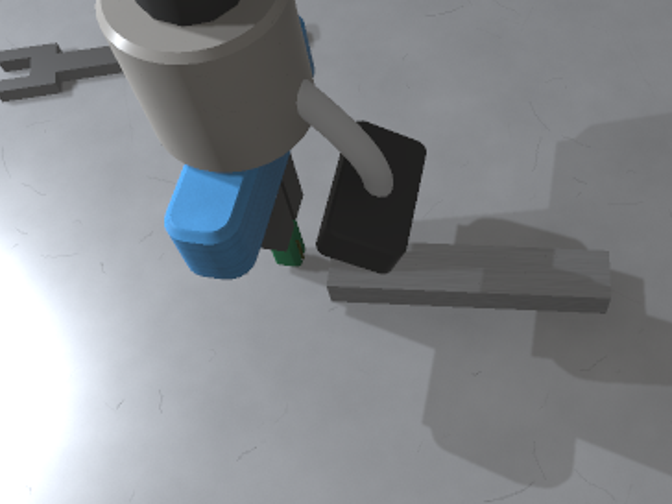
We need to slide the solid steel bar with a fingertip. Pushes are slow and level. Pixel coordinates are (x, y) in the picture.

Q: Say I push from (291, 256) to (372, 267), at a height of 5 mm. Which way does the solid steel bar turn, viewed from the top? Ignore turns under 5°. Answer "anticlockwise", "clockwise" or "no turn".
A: no turn
